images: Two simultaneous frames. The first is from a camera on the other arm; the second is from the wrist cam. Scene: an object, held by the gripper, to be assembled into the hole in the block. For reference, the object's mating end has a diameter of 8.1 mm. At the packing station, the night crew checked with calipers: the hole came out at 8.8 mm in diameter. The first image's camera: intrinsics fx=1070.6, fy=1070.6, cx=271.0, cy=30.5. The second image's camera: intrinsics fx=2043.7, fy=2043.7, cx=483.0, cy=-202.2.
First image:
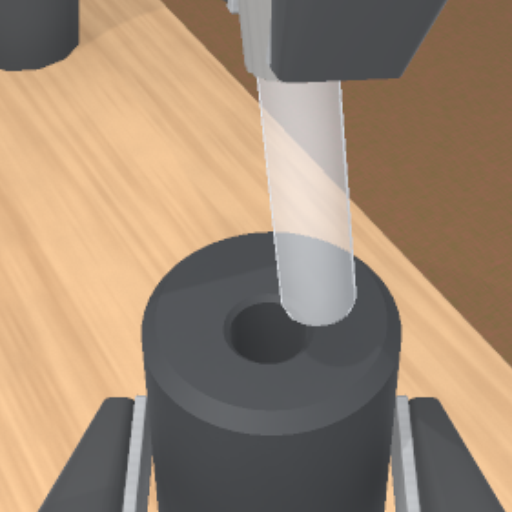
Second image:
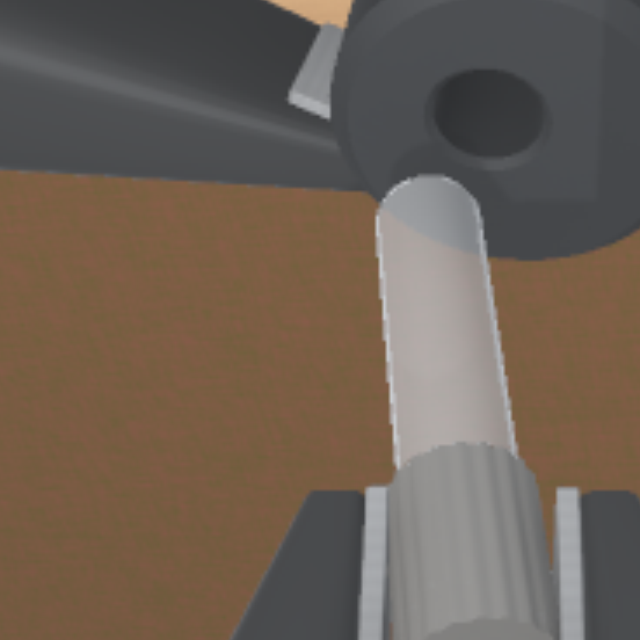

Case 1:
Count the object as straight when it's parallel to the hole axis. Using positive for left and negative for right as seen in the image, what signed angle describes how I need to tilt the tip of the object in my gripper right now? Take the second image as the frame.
-11°
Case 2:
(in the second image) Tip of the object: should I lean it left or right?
Right.
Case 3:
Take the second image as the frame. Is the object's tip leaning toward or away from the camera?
It's leaning away from the camera.
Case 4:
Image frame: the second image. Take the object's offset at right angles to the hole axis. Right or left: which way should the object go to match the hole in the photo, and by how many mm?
Right, 3 mm
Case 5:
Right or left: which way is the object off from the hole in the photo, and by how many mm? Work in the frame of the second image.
Left, 3 mm
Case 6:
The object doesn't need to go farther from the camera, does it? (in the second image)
No, it doesn't.
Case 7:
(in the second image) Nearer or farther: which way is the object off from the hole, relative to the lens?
Farther
